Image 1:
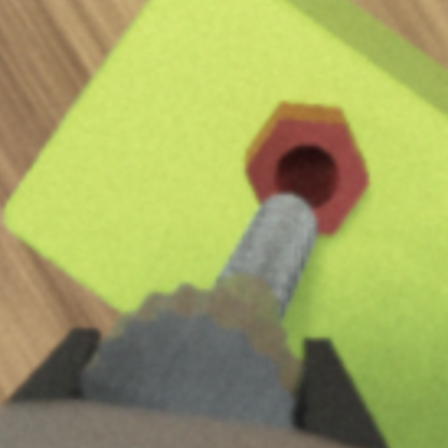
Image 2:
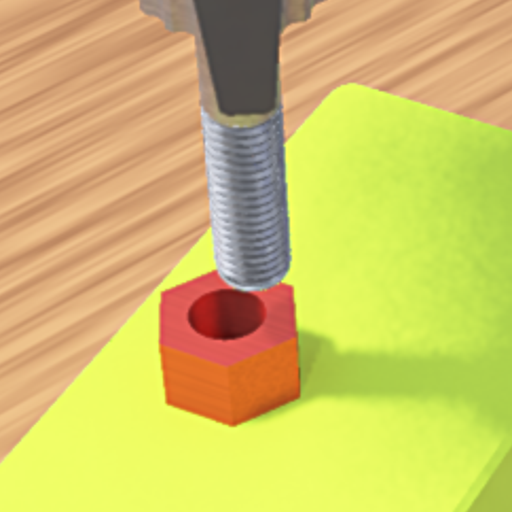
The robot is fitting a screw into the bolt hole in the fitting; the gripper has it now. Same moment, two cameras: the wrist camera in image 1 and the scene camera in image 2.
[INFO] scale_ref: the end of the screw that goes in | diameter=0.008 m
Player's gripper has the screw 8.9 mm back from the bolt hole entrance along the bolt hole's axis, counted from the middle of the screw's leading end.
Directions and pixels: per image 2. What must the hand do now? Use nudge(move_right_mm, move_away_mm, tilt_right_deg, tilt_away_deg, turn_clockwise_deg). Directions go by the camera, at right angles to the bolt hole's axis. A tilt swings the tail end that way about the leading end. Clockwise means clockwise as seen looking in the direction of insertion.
nudge(-3.2, 2.7, 0, 10, 0)
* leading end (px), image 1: (285, 225)
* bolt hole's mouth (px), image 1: (307, 177)
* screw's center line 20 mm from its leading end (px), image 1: (252, 291)
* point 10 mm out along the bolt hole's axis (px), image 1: (309, 202)
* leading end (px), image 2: (253, 263)
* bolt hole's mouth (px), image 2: (227, 314)
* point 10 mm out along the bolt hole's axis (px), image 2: (219, 241)
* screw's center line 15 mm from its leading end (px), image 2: (246, 167)
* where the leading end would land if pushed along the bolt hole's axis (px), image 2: (259, 328)
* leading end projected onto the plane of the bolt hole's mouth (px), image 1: (285, 201)

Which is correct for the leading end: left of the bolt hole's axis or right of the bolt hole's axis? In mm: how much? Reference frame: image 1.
2.9 mm left

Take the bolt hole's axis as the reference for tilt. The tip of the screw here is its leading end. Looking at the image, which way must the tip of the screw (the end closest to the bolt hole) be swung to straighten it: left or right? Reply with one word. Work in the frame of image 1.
left
